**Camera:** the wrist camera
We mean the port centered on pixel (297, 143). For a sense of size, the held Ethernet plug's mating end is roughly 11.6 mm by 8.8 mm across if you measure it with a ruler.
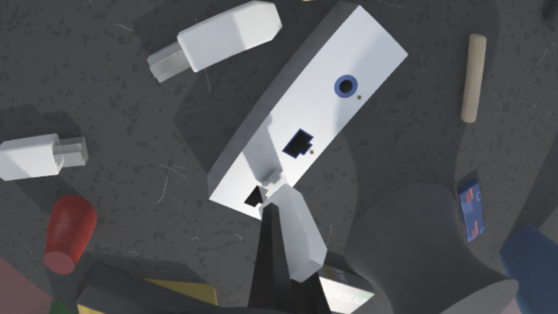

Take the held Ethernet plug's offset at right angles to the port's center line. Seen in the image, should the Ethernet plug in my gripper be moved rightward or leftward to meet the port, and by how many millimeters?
Rightward, 17.3 mm

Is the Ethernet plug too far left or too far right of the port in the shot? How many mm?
Left, 17.3 mm

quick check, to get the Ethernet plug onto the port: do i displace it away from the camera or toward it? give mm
toward the camera, 12.5 mm

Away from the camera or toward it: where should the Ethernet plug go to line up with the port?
Toward it

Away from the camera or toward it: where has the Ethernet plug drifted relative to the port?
Away from it

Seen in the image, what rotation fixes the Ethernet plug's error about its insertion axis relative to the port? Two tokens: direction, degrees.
anticlockwise 9

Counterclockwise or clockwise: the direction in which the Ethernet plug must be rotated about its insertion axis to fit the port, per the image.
counterclockwise

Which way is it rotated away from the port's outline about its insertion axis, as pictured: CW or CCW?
CW
